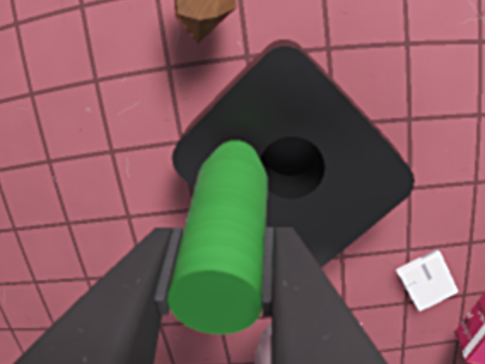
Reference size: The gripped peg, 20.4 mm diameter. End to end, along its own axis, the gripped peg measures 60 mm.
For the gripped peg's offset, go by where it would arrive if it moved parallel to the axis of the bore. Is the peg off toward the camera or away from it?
toward
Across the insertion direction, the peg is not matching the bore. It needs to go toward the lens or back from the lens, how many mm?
Back from the lens, 4.6 mm.
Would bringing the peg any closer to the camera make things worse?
Yes
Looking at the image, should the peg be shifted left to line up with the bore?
No
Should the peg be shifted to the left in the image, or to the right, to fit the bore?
It should be shifted to the right.
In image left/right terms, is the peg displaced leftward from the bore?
Yes
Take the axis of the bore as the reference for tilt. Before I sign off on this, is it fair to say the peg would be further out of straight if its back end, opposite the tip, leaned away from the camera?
Yes
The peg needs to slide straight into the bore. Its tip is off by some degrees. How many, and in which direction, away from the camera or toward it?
9.9 degrees, toward the camera.
